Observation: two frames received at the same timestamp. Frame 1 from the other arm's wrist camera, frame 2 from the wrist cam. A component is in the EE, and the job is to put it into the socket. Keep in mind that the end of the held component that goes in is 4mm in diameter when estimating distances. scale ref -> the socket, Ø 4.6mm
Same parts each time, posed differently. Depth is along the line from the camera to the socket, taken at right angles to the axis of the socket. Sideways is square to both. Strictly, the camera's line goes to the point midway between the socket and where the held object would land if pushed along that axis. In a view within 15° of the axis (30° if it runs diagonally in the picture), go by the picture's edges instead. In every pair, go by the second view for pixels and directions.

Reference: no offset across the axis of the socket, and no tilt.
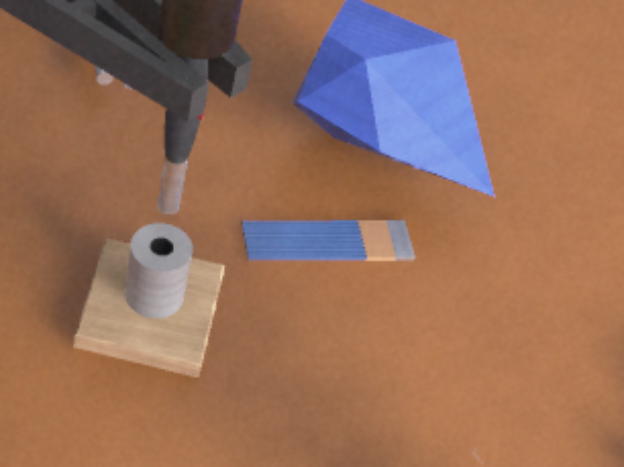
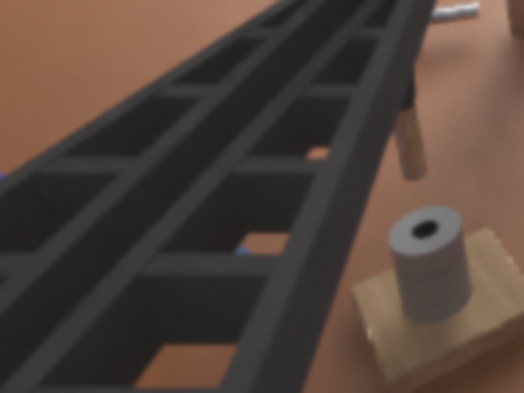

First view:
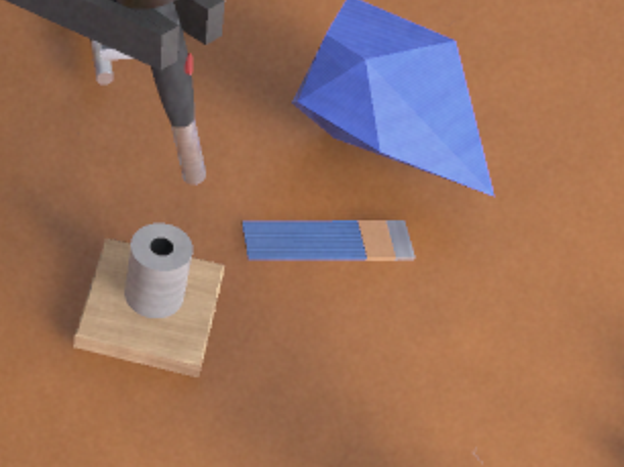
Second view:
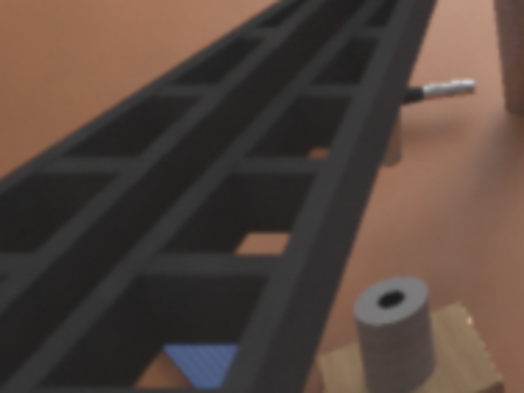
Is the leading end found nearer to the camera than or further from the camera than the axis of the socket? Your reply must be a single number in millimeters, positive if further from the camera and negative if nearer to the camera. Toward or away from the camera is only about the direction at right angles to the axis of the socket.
4.4
